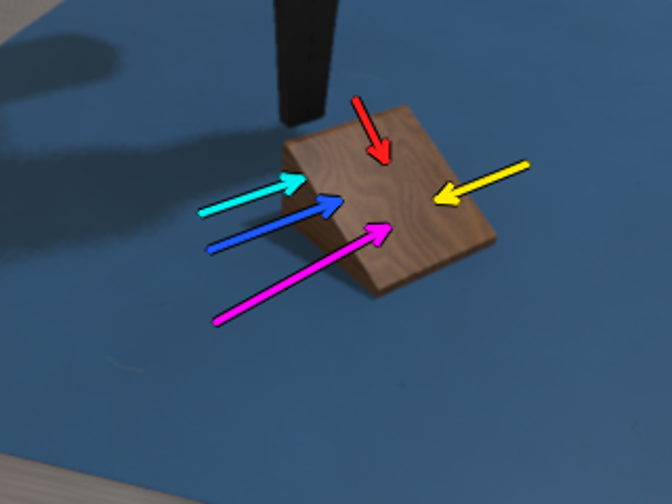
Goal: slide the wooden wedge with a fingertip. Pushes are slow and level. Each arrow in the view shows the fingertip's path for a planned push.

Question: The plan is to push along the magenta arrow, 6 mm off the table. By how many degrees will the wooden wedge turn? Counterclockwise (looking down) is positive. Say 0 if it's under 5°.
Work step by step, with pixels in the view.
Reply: The push goes from (216, 322) to (387, 227).
In the view, it goes mostly right.
The center of mass is at (377, 195). Projected to the push's height, it's at (376, 201).
The push's line passes below the center of mass.
Pushing right, below the center of mass, turns it counterclockwise.
Answer: 23
